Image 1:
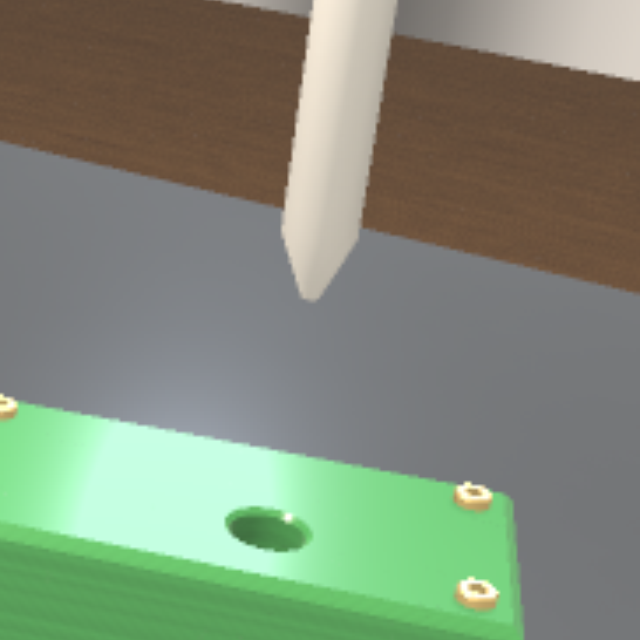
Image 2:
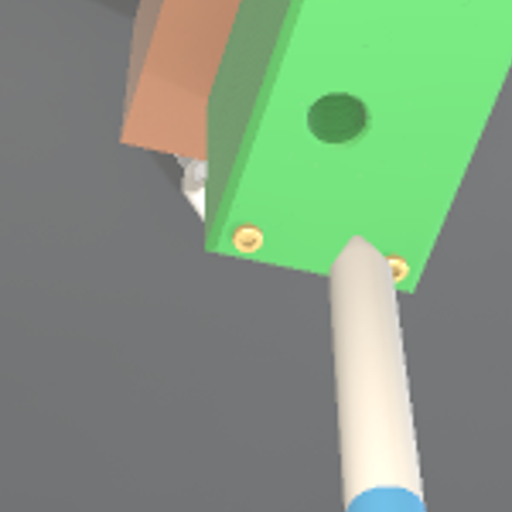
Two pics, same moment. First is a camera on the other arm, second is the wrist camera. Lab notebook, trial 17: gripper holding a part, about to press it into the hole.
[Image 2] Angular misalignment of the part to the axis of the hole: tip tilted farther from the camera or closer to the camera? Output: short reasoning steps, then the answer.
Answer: If it were straight, the part would be seen about 38° from end-on
It's seen about 35° from end-on
Its tail end leans 38 - 35 = 3° closer to the camera, so its tip points farther from the camera
Answer: farther
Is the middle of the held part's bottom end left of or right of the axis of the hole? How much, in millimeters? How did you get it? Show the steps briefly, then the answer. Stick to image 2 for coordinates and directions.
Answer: Tip at (357, 241), hole at (336, 121)
Gap along the axis ≈ 29.3 mm
Pushed straight in, it lands at (341, 118)
Its miss has a component of 4.8 px right
Scale that way ≈ 6.66 px/mm
Offset = 4.8 / 6.66 = 0.7 mm
Answer: right, 0.7 mm
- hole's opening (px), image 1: (268, 528)
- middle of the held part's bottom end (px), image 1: (310, 296)
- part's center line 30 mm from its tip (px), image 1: (351, 24)
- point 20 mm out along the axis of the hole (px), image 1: (299, 375)
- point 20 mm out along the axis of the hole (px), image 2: (346, 201)
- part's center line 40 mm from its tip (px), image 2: (379, 463)
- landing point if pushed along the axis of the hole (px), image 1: (263, 525)
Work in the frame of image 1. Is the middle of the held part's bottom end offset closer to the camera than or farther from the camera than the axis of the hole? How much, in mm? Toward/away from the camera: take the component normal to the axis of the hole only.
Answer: farther, 0.5 mm
